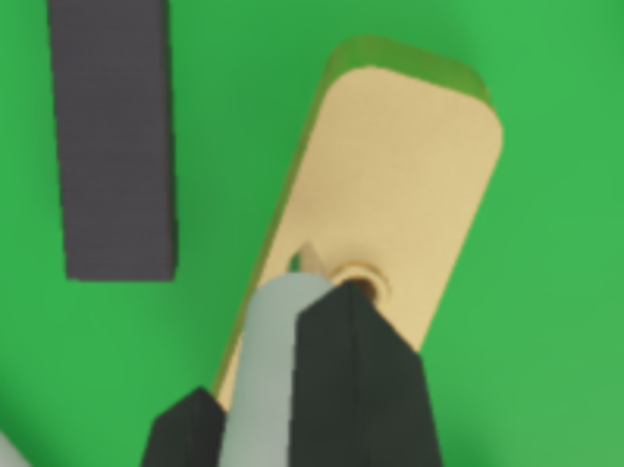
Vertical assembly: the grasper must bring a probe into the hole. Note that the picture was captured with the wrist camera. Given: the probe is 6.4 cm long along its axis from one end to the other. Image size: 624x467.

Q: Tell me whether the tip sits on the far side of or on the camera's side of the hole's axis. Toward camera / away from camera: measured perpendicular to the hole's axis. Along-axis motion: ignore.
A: camera's side

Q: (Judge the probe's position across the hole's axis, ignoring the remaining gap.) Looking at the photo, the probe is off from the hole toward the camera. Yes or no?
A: Yes

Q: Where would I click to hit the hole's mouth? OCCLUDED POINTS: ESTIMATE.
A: (357, 296)

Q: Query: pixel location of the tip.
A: (307, 241)

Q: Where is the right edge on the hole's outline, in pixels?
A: (376, 296)

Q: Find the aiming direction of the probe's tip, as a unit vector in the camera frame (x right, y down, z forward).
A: [0.06, -0.32, 0.94]

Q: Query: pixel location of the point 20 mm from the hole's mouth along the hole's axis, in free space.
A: (359, 371)

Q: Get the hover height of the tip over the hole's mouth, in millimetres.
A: 1 mm

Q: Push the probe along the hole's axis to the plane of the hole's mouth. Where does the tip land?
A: (308, 238)

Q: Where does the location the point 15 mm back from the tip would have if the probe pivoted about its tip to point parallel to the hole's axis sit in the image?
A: (305, 292)
